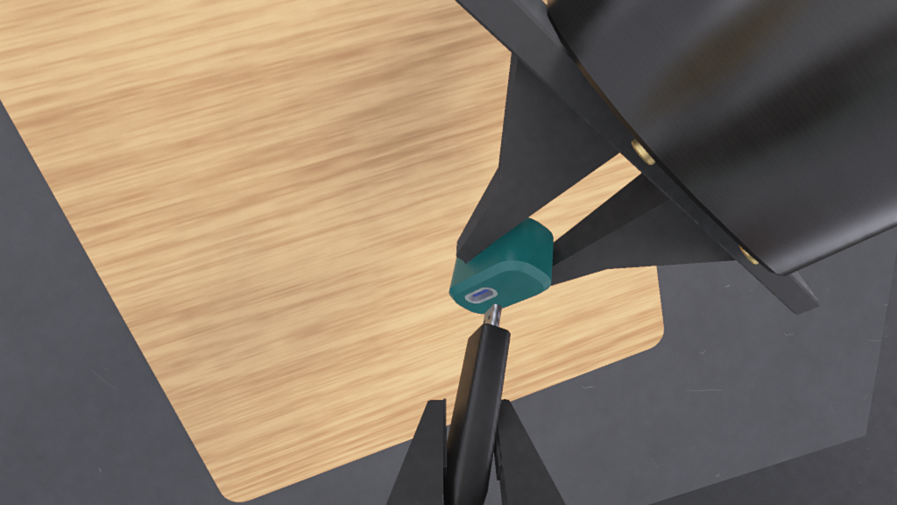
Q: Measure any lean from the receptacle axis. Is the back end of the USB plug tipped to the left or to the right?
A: left

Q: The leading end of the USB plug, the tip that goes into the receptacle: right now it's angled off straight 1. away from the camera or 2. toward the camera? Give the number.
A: 2

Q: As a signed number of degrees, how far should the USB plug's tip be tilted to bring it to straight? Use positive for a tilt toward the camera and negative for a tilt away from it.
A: -2°

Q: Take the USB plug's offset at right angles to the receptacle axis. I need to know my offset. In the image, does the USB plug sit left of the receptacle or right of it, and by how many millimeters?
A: Right of it, 3.8 mm

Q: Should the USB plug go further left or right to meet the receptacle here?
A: left

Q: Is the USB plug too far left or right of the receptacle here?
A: right

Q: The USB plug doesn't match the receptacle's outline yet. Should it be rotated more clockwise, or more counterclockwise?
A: It should be rotated more clockwise.

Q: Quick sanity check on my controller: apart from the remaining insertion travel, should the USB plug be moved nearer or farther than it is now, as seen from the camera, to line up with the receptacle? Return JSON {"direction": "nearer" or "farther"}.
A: {"direction": "farther"}

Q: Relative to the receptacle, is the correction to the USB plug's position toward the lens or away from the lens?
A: Away from the lens

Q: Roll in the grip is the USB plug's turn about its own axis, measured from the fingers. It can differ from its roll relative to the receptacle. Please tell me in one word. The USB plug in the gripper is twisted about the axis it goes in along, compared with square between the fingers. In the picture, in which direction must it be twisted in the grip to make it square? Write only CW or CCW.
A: CCW
